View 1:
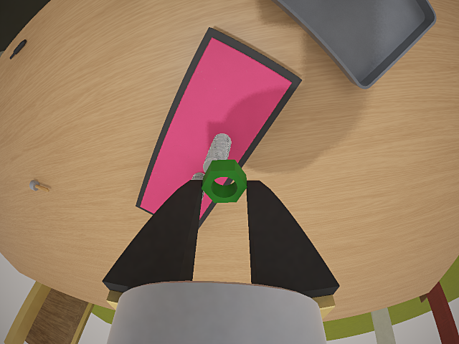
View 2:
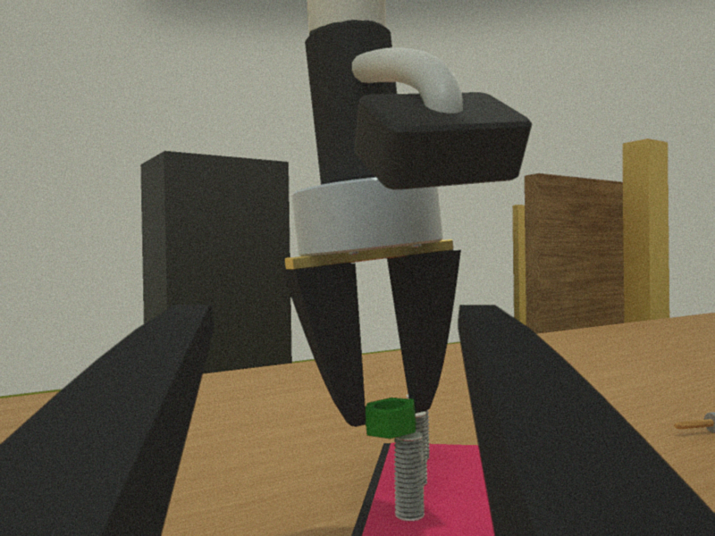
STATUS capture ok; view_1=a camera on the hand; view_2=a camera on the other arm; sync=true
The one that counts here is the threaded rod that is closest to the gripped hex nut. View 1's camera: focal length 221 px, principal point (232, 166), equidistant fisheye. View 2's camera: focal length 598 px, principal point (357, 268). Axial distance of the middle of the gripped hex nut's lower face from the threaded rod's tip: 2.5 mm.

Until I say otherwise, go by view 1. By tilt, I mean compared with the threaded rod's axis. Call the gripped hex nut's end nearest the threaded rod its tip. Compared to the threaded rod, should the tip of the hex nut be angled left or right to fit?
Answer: Right.

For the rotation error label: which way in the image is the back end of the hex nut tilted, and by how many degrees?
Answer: Right, 5.5°

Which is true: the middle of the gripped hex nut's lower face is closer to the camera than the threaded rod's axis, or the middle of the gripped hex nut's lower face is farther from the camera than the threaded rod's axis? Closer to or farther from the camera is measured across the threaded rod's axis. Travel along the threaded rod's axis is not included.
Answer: farther

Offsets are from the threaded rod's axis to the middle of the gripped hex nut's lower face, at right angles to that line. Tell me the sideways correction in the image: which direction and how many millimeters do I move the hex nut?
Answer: Left, 8.6 mm

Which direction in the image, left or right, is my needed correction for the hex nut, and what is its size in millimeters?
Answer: Left, 8.6 mm

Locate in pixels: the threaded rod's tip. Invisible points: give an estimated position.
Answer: (213, 168)

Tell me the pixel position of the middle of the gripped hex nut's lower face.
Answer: (224, 175)

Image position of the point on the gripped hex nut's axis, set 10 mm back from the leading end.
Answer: (224, 184)

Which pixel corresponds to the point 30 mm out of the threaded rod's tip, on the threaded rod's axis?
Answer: (204, 196)

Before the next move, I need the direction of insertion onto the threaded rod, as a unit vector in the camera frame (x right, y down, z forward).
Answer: [0.10, -0.54, 0.84]

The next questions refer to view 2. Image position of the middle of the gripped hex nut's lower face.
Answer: (392, 429)

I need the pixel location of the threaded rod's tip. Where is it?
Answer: (408, 434)

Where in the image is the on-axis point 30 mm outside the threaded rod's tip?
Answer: (407, 378)

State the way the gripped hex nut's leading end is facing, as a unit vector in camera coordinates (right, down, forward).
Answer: [0.11, 0.99, 0.05]

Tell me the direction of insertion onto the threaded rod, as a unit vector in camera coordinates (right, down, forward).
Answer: [0.02, 1.00, 0.01]

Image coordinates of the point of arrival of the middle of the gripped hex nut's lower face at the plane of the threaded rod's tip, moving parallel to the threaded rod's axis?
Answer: (392, 434)

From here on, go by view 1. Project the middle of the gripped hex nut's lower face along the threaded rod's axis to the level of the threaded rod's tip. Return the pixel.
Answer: (225, 173)
